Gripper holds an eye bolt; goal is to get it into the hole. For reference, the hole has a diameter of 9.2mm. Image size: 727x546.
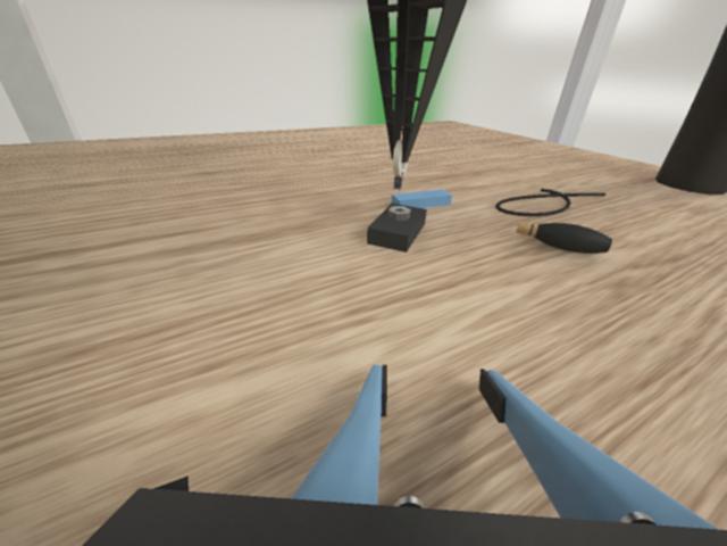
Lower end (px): x=397, y=189
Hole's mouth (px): x=399, y=209
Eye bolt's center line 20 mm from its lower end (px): x=400, y=163
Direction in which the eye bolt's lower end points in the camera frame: [-0.11, 0.97, 0.22]
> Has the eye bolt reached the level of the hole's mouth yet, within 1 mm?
No
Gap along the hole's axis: 16.4 mm
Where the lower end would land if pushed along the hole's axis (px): x=395, y=209
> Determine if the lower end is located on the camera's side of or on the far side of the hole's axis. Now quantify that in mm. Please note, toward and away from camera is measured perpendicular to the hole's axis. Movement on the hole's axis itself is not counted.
Hard to tell from this view: somewhere between 3.0 mm to the camera's side and 8.0 mm to the far side. I'd look again from closer, or from another side.
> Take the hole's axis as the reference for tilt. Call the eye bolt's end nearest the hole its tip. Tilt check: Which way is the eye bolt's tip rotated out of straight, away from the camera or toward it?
The tip is rotated 21.1° toward the camera.
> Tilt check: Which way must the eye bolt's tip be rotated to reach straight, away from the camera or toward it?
The tip must be rotated 21.1° away from the camera.
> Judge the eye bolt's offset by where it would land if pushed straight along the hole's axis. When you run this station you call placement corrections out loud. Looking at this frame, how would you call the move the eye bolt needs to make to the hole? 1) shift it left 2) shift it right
2
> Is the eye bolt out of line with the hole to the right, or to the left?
left
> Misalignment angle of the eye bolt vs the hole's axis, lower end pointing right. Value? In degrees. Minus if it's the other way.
-1.9
